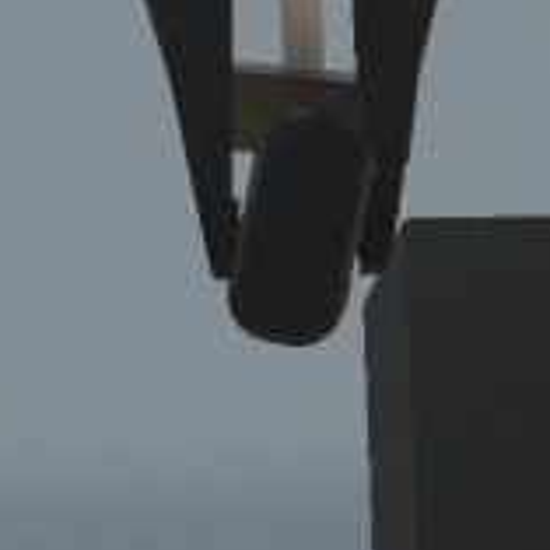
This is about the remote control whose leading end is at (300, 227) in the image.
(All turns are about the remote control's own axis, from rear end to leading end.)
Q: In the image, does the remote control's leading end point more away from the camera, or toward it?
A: toward

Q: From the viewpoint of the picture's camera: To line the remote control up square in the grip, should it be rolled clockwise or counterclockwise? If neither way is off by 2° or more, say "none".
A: counterclockwise

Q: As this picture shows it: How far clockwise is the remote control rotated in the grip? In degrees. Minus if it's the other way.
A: 13
